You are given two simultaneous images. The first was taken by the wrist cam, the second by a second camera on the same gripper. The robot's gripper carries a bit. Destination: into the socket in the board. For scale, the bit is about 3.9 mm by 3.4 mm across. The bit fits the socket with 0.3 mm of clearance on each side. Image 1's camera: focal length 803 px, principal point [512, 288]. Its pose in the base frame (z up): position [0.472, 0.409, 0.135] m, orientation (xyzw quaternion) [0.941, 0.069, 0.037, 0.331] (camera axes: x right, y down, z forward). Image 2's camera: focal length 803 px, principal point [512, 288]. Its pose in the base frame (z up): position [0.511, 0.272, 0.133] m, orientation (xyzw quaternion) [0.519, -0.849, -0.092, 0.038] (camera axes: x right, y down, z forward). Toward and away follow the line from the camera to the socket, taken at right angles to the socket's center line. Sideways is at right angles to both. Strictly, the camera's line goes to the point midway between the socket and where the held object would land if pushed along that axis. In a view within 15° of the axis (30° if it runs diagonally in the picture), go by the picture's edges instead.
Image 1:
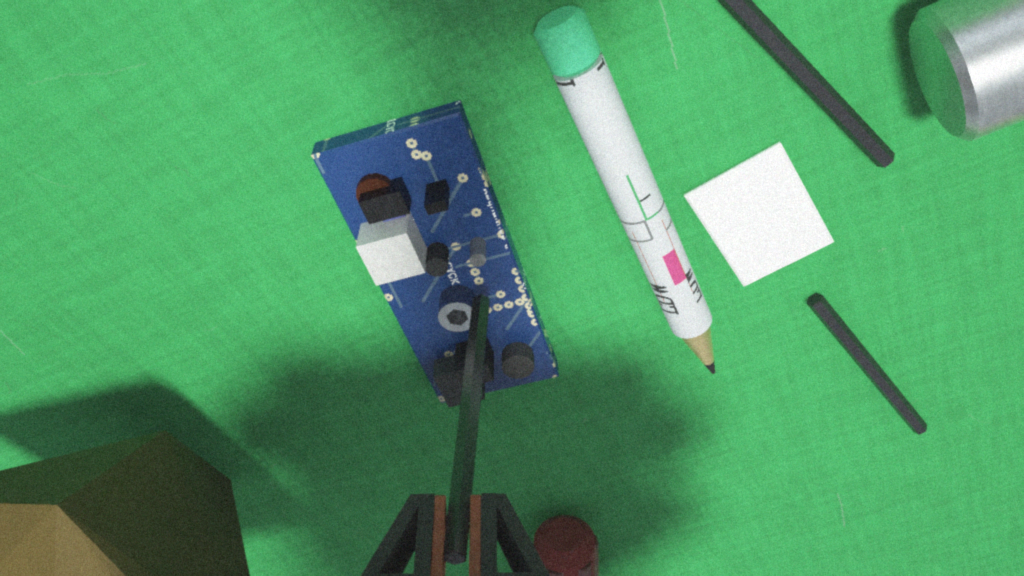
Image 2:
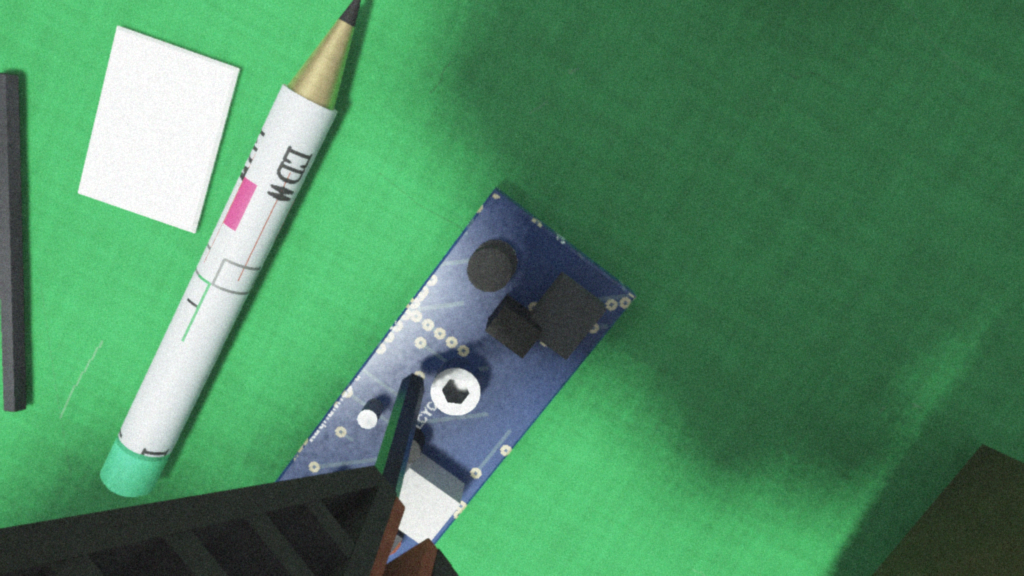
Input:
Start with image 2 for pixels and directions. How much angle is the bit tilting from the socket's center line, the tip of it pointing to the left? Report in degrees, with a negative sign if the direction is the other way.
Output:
4
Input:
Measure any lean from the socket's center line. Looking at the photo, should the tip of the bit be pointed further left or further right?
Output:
It should be pointed further right.
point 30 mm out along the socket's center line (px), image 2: [431, 471]
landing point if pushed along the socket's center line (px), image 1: [481, 299]
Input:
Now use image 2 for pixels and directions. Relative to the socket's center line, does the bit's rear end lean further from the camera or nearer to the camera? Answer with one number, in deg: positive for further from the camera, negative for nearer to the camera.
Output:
1
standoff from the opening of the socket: 0.3 mm
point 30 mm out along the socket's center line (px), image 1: [452, 430]
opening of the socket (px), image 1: [457, 317]
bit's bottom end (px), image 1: [481, 300]
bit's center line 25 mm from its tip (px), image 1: [471, 393]
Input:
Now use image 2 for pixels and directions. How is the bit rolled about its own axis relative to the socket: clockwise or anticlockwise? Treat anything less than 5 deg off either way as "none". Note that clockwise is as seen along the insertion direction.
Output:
clockwise
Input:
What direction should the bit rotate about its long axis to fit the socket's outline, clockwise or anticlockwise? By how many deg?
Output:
18 deg anticlockwise
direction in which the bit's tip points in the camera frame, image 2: [-0.02, -0.24, 0.97]
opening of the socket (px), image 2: [455, 391]
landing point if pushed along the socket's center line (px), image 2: [413, 383]
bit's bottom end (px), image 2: [413, 383]
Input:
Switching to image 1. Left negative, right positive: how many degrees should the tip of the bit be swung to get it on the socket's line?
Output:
-4°
